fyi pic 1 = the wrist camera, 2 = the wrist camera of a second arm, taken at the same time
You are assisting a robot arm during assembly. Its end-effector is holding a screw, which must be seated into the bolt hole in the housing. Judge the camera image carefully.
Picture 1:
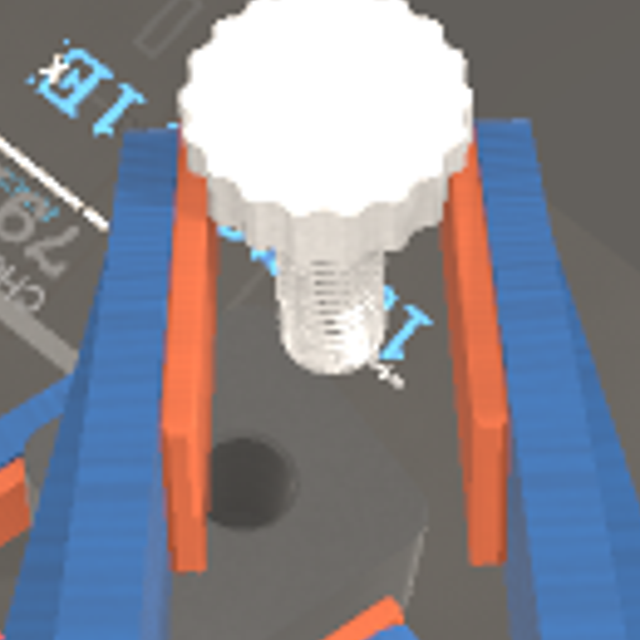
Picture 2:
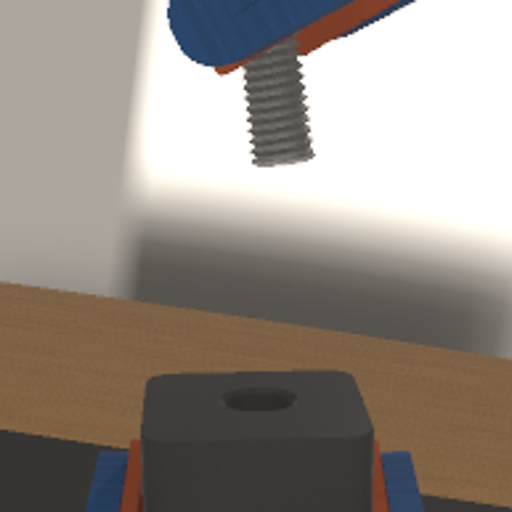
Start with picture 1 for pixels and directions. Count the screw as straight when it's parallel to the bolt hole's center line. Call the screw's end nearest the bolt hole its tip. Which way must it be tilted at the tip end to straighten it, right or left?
left

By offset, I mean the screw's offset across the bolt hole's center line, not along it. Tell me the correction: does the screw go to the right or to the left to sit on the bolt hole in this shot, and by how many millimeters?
To the left, 6 millimeters

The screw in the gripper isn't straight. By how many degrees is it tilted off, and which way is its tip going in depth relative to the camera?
5°, tip toward the camera

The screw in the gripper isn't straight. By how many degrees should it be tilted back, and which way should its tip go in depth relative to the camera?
5°, tip away from the camera
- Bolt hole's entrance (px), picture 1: (242, 481)
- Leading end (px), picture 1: (332, 331)
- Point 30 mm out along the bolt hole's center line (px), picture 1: (252, 317)
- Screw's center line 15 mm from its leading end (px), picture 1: (329, 217)
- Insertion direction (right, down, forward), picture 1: [-0.03, 0.52, 0.85]
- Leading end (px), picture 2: (283, 161)
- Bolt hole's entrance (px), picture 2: (258, 399)
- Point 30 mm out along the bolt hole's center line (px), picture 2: (255, 152)
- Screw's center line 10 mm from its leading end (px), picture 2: (273, 78)
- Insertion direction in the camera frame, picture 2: [0.03, 0.94, 0.34]
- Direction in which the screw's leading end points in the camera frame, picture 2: [0.14, 0.93, 0.34]
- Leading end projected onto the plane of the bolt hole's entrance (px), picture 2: (285, 386)
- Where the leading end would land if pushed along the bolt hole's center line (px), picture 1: (313, 483)
